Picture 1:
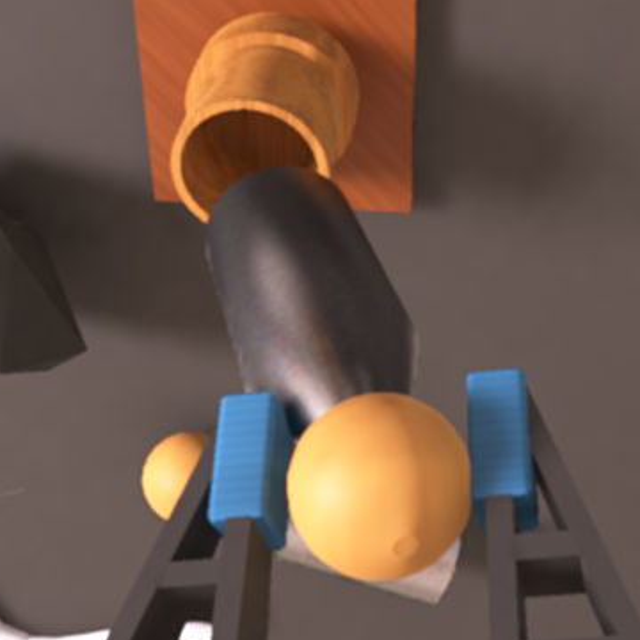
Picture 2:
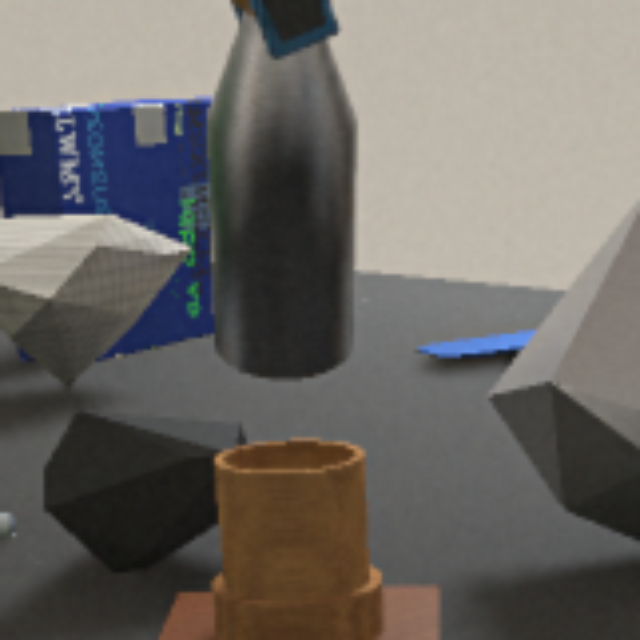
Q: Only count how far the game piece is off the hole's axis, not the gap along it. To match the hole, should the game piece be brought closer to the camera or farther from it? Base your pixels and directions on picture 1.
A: Farther

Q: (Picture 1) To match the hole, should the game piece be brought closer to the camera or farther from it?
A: Farther

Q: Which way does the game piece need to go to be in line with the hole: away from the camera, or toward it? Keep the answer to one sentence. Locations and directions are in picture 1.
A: It needs to go away from the camera.

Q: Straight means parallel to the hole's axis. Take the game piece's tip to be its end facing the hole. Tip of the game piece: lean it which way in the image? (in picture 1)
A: Right

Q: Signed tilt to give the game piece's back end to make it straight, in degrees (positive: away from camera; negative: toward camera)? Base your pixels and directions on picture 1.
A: +10°

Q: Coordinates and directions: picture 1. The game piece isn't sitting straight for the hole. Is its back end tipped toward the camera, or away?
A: Toward

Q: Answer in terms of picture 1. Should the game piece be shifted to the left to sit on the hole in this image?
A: Yes

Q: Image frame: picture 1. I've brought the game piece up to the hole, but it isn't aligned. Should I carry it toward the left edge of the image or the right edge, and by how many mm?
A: The left edge, 6.8 mm
